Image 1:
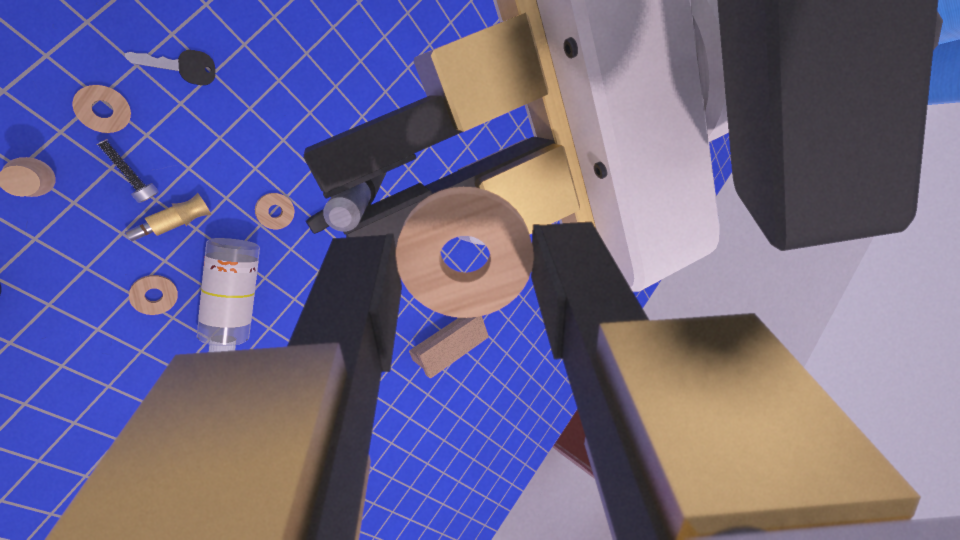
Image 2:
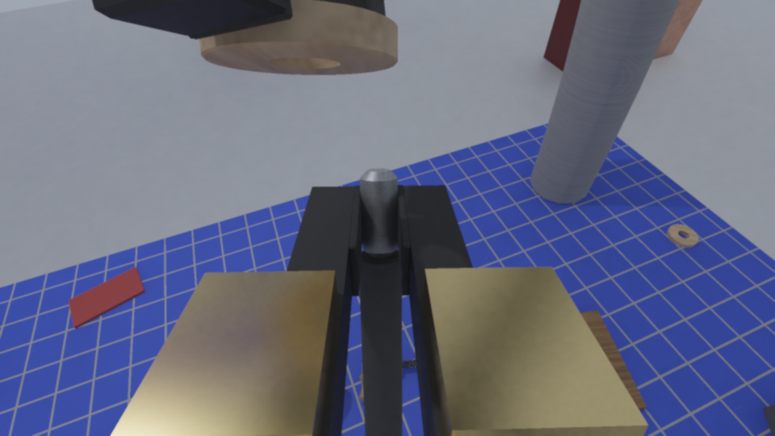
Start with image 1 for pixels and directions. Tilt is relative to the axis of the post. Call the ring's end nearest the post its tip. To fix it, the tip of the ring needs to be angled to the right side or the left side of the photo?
It needs to be angled to the left side.
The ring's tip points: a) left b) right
b
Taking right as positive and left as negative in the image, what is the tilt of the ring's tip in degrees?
2°
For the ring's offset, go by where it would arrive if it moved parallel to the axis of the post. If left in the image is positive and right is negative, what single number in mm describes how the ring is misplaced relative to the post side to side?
-31 mm
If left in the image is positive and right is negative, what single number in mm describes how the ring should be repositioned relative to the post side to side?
+31 mm
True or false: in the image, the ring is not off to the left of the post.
True
